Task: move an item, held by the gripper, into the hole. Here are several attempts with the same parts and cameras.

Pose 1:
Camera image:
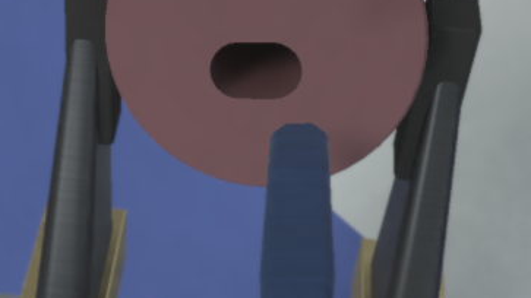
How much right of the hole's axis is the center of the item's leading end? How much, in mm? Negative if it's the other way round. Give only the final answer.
7.9
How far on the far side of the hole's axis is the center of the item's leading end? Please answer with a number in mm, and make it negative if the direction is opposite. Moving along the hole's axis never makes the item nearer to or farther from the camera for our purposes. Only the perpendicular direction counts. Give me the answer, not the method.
1.7
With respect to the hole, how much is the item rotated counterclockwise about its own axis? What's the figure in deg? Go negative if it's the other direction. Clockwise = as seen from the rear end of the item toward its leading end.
0
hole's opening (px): [255, 70]
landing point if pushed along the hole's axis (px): [304, 91]

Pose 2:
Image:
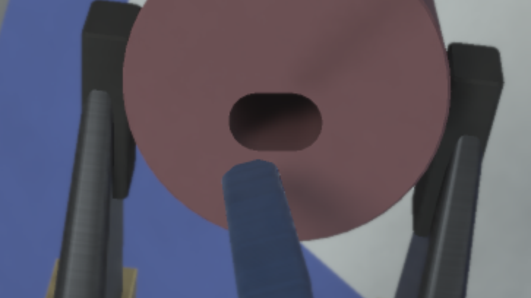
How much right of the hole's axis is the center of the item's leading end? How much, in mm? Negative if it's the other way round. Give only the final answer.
-2.1
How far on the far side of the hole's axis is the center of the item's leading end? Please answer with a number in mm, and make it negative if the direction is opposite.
3.8
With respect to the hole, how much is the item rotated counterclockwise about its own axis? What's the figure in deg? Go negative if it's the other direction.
13
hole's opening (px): [275, 122]
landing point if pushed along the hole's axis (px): [255, 142]
